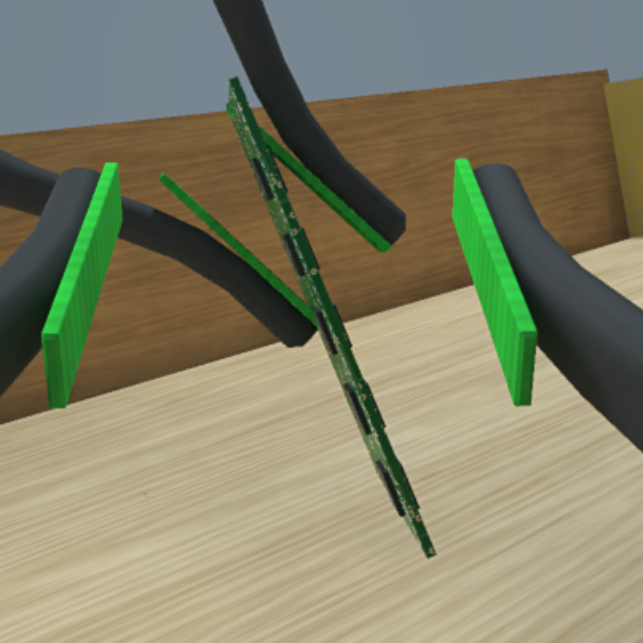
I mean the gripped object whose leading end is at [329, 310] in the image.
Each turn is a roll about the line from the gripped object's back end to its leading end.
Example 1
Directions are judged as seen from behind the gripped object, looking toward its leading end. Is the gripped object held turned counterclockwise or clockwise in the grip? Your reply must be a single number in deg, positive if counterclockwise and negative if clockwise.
+25

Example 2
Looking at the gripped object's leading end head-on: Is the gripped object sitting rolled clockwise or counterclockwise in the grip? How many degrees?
25° clockwise
